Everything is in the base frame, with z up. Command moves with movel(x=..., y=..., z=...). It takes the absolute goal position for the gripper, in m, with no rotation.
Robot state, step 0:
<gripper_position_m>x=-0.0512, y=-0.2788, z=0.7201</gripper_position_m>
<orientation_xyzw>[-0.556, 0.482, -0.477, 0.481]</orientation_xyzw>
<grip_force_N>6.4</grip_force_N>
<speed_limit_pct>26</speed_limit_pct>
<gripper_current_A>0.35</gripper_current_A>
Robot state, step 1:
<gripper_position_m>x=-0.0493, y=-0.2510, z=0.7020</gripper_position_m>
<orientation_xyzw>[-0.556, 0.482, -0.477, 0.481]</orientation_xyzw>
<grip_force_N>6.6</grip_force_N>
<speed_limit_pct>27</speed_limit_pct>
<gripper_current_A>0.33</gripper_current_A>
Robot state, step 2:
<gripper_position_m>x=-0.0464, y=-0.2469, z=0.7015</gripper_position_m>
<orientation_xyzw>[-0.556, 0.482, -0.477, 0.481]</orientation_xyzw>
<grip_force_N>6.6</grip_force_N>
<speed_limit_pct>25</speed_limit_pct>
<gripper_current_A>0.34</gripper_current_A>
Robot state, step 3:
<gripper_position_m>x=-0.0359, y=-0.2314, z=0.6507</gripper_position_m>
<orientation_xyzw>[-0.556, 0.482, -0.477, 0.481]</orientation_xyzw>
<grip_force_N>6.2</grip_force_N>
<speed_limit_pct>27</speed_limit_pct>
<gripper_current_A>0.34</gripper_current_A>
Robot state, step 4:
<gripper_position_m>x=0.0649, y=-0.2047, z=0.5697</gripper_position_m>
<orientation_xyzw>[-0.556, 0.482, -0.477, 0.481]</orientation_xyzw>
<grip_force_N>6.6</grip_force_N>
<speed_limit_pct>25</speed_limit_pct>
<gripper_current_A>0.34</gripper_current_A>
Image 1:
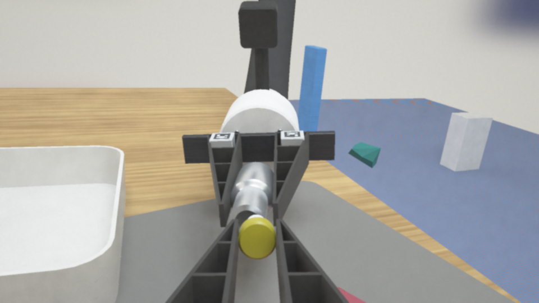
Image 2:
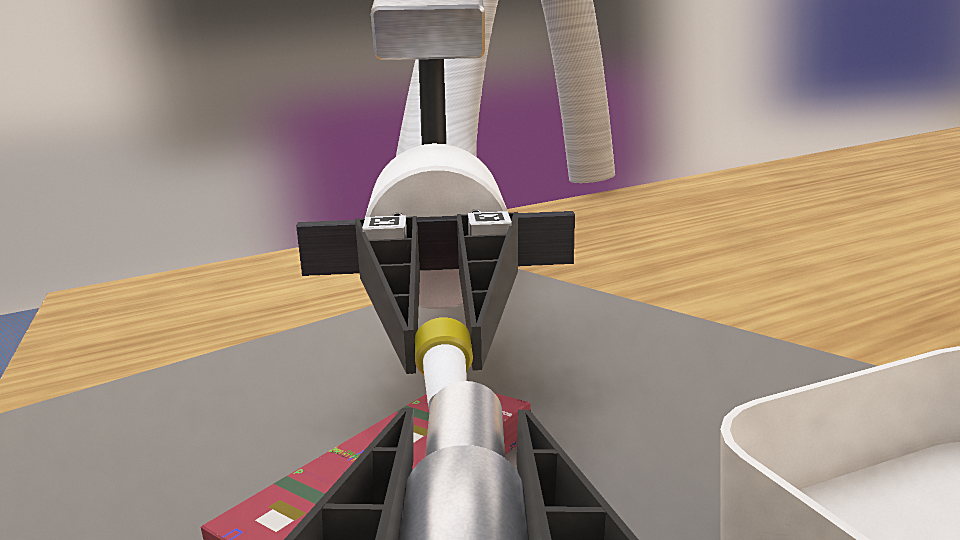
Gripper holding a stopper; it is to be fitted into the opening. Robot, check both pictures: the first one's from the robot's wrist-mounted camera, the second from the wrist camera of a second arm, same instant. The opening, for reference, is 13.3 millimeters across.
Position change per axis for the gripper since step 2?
x=0.1113, y=0.0422, z=-0.1318
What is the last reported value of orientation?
[-0.556, 0.482, -0.477, 0.481]
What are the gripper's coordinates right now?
x=0.0649, y=-0.2047, z=0.5697
